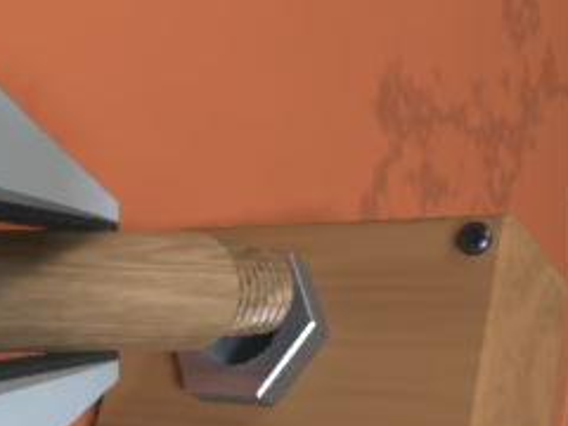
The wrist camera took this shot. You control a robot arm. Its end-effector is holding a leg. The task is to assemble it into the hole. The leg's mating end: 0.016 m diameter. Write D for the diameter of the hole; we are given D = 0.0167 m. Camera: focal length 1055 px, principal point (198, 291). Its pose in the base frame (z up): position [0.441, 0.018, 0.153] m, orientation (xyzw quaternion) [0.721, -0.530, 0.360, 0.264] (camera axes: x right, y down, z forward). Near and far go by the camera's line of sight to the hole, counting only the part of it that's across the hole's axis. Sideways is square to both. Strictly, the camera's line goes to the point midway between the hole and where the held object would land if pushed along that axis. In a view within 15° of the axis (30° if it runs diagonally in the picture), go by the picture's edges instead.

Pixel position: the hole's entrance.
(237, 321)
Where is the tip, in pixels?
(258, 291)
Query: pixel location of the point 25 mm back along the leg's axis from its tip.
(174, 291)
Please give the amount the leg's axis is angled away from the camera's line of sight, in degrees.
33
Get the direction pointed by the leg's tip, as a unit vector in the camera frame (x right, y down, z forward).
[0.60, 0.00, 0.80]
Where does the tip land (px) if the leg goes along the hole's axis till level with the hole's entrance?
(266, 297)
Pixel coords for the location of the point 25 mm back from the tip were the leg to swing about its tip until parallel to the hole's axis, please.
(181, 232)
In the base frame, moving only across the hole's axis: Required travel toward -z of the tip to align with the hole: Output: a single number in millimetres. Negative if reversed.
5.2
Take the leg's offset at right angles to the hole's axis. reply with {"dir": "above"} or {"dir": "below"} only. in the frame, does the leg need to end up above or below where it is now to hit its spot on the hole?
{"dir": "below"}
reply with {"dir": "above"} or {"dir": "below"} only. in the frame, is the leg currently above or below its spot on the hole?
{"dir": "above"}
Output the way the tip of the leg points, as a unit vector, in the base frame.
[0.30, -0.95, -0.01]
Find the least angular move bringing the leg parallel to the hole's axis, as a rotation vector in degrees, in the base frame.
[0, 0, -23]
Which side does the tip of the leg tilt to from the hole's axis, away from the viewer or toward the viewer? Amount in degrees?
12° away
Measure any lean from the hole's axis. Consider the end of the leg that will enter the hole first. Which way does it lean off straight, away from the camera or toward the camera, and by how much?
Away from the camera, 12°
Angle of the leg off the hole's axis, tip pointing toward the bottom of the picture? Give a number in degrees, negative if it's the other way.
-20
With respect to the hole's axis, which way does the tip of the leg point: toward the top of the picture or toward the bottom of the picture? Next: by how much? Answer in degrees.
20° up
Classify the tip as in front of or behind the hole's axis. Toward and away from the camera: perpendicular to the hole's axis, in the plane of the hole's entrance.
In front
